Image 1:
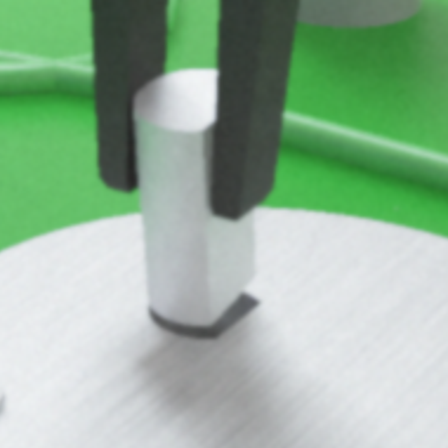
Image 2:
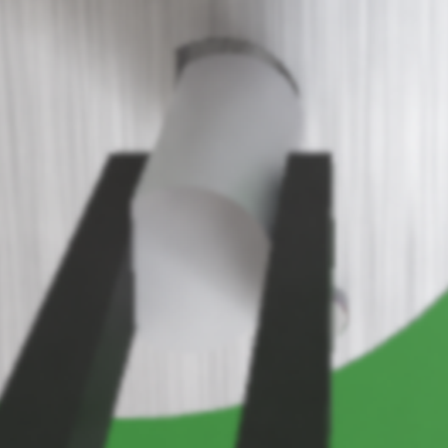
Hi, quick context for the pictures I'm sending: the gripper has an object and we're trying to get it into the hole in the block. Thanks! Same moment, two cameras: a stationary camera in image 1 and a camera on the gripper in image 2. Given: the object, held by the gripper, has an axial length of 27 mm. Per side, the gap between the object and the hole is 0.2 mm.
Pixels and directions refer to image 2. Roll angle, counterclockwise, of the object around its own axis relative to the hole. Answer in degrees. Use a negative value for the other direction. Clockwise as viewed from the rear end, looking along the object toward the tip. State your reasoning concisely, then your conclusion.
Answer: Across its tip, its midline runs from (169, 125) to (288, 125)
Matched to the hole, that would run from (169, 124) to (288, 126)
So it's rolled about 1° counterclockwise
=> 1
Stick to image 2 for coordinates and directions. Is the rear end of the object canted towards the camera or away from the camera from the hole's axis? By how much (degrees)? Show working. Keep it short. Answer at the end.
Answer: If it were straight, the object would be seen about 34° from end-on
It's seen about 25° from end-on
Its rear end leans 34 - 25 = 9° towards the camera, so its tip points away from the camera
=> 9° towards
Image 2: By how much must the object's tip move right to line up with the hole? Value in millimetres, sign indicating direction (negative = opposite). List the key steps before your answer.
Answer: Tip at (229, 125), hole at (222, 106)
Gap along the axis ≈ 2.2 mm
Pushed straight in, it lands at (232, 112)
Its miss has a component of 10.6 px right
Scale that way ≈ 10.3 px/mm
Offset = 10.6 / 10.3 = 1.0 mm
=> -1.0
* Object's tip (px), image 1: (204, 292)
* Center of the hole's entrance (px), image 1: (207, 311)
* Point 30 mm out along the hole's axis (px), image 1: (219, 86)
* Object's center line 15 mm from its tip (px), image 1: (199, 189)
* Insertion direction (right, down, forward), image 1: [0.00, 0.89, 0.46]
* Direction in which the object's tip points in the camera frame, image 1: [0.09, 0.82, 0.56]
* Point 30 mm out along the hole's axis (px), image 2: (172, 313)
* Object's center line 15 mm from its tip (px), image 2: (207, 198)
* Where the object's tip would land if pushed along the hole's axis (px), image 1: (204, 307)
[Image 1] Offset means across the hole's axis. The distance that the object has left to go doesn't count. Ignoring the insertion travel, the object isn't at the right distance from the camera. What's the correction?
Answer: Bring it closer to the camera.
